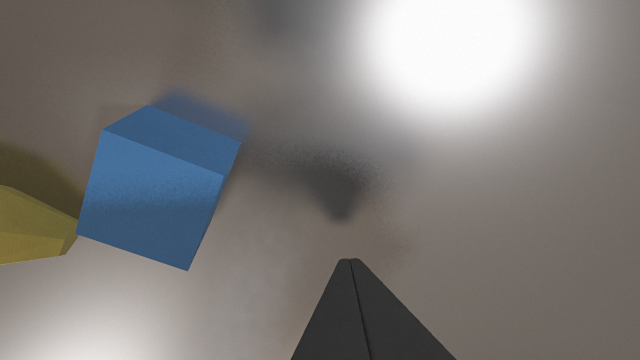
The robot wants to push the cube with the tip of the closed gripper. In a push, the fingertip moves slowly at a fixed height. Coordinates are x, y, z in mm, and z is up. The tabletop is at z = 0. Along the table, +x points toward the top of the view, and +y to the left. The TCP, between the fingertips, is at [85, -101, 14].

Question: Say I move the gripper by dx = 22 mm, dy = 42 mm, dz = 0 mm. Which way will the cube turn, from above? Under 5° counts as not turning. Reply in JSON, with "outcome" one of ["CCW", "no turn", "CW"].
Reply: {"outcome": "no turn"}

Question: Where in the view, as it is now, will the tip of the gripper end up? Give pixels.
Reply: [191, 195]

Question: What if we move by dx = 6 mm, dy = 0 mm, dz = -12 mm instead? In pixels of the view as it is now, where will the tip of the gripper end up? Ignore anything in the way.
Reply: [345, 226]

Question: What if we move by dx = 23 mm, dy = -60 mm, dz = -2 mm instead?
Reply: [566, 184]

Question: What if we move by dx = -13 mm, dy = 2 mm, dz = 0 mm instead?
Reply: [340, 299]
